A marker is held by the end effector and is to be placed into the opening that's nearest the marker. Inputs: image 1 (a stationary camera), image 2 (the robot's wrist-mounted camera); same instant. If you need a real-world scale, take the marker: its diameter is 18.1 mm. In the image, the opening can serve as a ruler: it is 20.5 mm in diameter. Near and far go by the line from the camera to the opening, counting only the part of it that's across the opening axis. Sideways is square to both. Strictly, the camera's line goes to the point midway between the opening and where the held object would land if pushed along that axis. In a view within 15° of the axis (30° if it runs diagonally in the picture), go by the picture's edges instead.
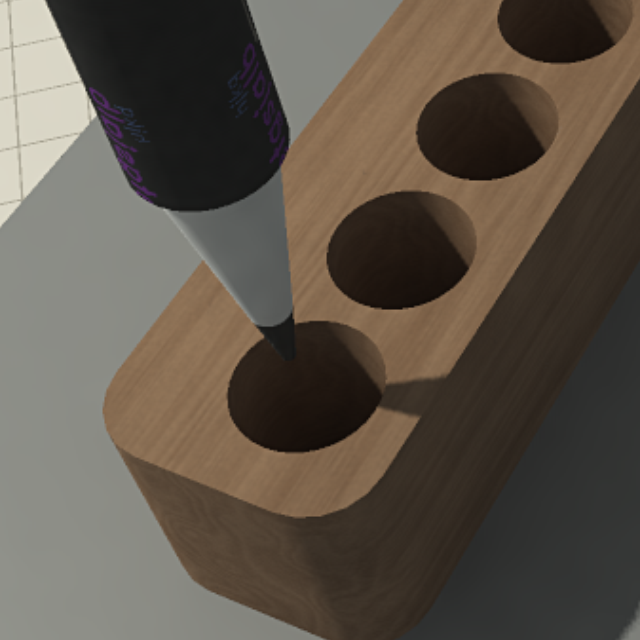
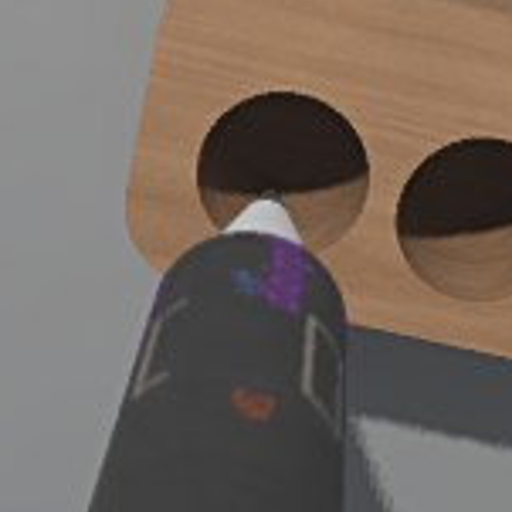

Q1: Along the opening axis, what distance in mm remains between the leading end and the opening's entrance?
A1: 8.6 mm
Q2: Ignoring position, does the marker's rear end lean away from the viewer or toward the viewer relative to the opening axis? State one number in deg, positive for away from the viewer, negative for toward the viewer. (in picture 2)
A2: 0
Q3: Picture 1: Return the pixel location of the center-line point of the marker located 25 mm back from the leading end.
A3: (241, 235)
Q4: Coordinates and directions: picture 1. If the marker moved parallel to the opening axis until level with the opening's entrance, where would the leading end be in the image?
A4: (303, 392)
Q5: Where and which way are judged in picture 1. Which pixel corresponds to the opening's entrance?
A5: (306, 385)
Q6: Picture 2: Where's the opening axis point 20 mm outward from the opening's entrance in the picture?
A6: (275, 227)
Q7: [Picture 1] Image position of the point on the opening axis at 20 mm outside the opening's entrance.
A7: (271, 295)
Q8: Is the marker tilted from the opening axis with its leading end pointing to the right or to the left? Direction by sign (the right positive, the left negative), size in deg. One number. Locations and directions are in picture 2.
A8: 0
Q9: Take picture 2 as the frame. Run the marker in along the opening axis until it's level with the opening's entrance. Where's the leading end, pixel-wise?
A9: (273, 176)
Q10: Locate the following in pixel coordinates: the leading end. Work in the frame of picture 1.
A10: (289, 355)
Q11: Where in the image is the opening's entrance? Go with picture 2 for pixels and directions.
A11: (283, 176)
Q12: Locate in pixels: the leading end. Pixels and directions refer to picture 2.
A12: (270, 196)
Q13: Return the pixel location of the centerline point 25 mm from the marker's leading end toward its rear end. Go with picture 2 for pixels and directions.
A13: (258, 268)
